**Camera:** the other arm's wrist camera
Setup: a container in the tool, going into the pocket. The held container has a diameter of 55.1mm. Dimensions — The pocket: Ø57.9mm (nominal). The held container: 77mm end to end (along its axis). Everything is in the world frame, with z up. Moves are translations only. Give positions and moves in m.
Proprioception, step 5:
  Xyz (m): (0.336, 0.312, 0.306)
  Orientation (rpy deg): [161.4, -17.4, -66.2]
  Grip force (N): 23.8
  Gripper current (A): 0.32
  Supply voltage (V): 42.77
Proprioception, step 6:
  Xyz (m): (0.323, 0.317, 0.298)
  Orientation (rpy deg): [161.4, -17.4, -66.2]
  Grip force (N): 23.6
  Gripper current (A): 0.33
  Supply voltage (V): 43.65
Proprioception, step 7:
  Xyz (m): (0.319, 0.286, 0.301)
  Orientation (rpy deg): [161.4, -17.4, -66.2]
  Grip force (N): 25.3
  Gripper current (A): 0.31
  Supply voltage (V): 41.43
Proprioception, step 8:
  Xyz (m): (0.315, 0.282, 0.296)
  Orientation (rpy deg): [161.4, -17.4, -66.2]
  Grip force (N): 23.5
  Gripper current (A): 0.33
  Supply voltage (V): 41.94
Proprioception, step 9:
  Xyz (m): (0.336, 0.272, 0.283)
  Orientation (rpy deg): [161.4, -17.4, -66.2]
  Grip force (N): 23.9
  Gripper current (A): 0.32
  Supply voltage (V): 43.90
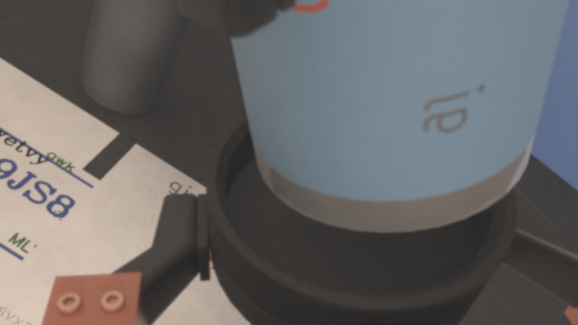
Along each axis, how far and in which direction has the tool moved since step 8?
(0.021, -0.010, -0.013)
